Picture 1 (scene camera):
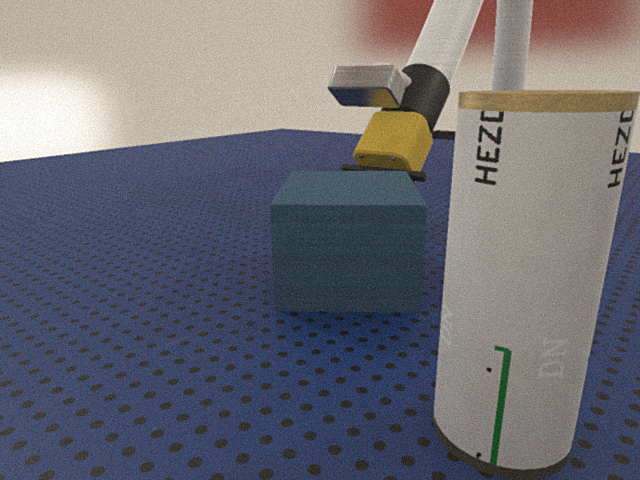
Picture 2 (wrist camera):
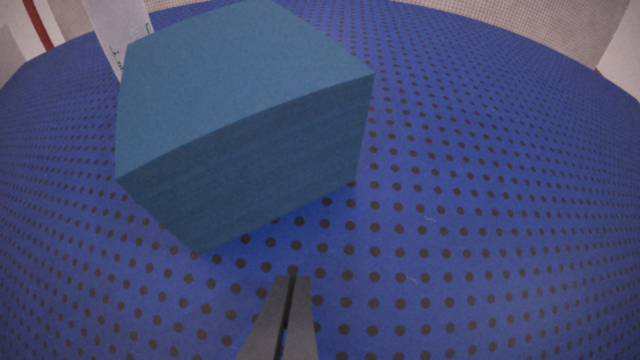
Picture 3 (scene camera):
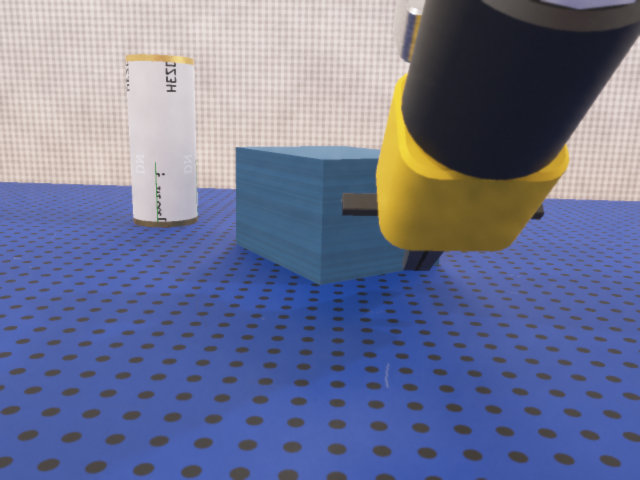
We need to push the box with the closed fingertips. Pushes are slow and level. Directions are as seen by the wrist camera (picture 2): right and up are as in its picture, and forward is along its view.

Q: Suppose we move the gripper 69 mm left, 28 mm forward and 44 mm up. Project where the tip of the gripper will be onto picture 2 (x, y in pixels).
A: (174, 172)

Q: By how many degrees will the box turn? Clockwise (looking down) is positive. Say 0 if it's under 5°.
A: 31
